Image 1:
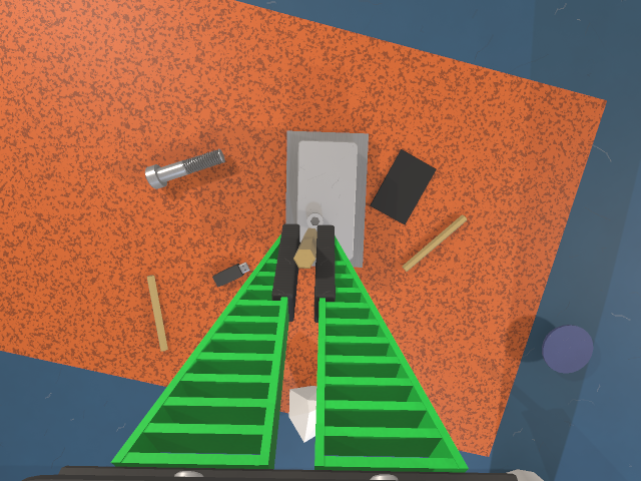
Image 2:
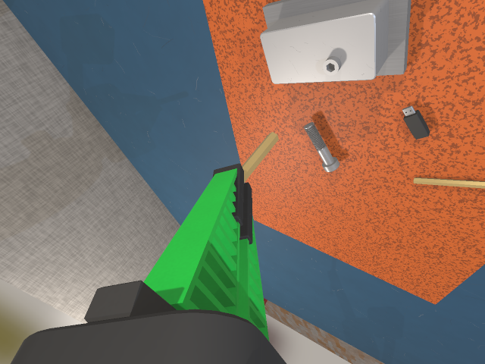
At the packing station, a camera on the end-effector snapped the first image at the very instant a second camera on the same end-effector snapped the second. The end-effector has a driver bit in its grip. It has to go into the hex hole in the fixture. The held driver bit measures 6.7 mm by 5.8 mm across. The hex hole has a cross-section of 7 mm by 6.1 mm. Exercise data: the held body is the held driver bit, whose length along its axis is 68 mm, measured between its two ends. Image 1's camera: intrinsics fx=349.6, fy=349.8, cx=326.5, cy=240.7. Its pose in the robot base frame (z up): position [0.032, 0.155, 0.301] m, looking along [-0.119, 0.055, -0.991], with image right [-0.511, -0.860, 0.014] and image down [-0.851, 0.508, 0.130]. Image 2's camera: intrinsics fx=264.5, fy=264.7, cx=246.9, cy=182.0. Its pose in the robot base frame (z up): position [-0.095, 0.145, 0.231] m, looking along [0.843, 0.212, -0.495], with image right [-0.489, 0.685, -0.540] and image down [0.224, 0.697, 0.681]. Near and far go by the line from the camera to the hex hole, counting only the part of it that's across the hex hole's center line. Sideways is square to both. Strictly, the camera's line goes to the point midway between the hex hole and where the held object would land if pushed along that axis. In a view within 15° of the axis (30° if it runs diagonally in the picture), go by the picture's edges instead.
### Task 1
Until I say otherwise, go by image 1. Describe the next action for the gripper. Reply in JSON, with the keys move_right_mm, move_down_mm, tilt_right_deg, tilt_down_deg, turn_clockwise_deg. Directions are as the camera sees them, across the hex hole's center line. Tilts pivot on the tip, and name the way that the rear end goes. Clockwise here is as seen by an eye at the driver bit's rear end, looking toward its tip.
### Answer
{"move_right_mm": 0.1, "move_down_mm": 0.0, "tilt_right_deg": 0, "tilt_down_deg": 0, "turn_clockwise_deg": 0}
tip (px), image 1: (311, 233)
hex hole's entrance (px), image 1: (315, 221)
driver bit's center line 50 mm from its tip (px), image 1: (307, 249)
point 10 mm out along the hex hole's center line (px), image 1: (314, 222)
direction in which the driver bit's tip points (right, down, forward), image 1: [-0.01, -0.13, 0.99]
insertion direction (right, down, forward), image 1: [-0.01, -0.13, 0.99]
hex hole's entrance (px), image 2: (330, 67)
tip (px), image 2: (274, 136)
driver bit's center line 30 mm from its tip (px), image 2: (245, 170)
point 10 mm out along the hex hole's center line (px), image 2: (325, 74)
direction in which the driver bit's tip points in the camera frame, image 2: [0.54, -0.68, 0.50]
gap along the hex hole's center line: 84 mm
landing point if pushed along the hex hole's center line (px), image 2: (330, 67)
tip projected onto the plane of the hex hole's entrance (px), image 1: (315, 221)
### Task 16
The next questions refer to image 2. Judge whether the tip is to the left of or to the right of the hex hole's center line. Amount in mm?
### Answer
0 mm
